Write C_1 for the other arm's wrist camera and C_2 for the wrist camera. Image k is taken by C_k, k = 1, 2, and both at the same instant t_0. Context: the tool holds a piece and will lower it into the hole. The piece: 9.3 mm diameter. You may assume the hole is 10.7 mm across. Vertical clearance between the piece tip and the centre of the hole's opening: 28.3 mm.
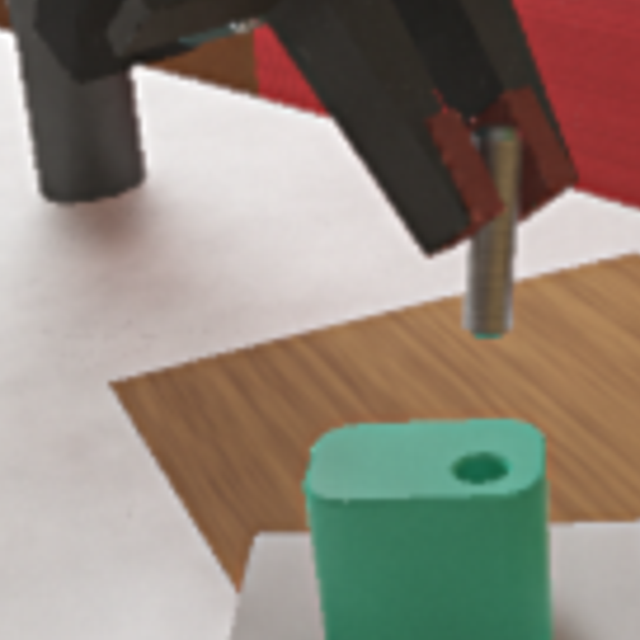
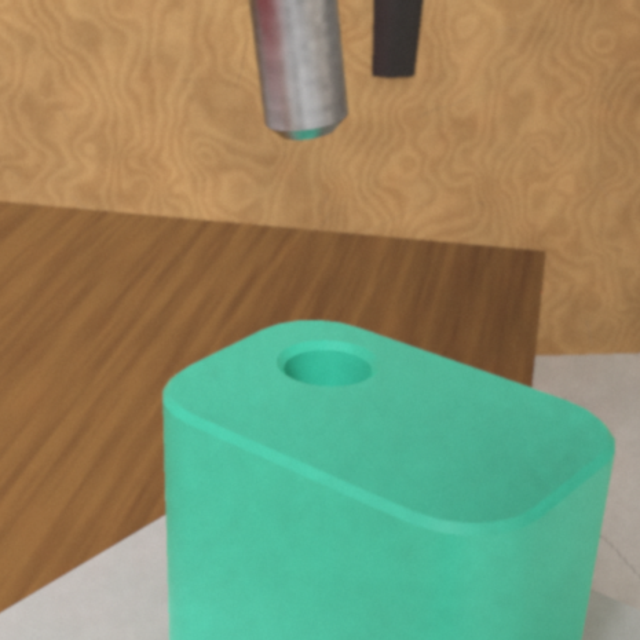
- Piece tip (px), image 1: (486, 333)
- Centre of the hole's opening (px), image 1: (481, 467)
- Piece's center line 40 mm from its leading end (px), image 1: (499, 129)
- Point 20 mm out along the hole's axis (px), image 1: (474, 377)
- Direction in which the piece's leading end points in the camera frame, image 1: [-0.08, 0.90, 0.43]
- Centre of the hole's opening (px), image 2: (328, 362)
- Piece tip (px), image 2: (307, 131)
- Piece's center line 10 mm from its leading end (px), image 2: (297, 39)
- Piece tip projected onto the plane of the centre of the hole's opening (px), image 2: (299, 361)
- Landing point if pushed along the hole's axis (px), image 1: (495, 462)
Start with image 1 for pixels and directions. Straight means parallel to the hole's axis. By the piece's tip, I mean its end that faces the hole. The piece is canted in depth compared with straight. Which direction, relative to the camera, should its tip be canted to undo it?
Away from the camera
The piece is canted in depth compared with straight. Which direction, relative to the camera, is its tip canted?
Toward the camera
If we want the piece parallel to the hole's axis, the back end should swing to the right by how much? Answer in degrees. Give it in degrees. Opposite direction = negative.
-6.5
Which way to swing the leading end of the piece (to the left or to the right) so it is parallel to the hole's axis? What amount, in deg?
Right, 6.5 deg
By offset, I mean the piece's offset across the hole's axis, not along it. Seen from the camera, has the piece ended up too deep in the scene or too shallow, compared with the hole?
Too deep
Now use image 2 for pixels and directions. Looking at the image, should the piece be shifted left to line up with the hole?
No
